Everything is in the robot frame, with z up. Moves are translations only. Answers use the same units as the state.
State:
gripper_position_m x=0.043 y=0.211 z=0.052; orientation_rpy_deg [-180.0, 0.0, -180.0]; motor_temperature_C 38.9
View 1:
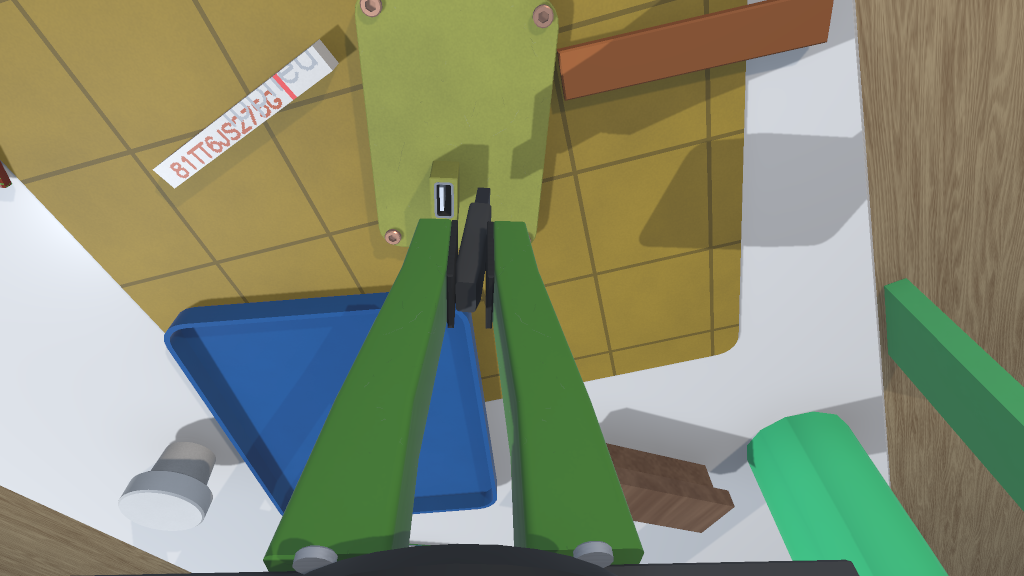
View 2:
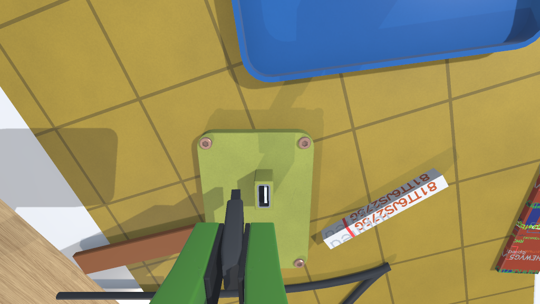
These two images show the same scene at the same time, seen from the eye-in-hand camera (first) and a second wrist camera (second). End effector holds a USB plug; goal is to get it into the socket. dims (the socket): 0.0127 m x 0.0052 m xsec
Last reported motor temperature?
38.9 C
